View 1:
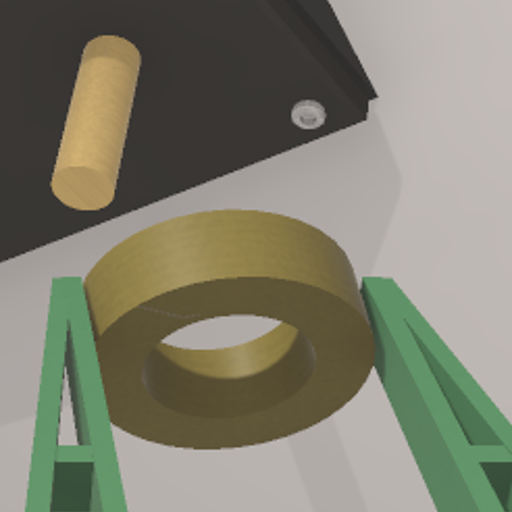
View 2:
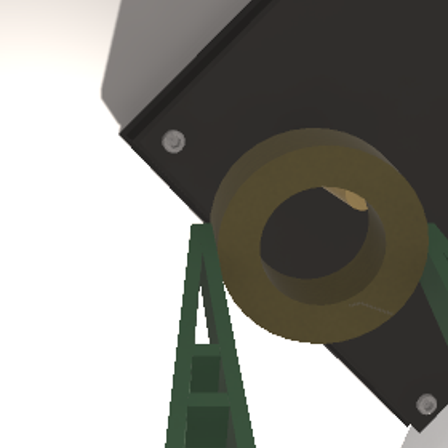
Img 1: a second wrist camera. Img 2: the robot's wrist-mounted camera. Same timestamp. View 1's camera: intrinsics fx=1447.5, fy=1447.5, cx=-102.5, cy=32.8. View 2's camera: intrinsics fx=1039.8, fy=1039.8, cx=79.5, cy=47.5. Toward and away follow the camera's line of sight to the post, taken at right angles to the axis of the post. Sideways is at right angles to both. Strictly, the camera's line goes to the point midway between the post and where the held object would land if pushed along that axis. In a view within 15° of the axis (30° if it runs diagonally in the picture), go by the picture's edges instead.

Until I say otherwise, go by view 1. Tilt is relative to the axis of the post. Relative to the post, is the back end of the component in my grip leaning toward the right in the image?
Yes

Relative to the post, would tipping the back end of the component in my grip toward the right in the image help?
No

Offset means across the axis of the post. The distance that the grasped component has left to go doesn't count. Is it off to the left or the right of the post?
right

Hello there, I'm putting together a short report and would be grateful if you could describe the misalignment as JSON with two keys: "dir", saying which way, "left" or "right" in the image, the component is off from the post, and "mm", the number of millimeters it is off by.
{"dir": "right", "mm": 17}
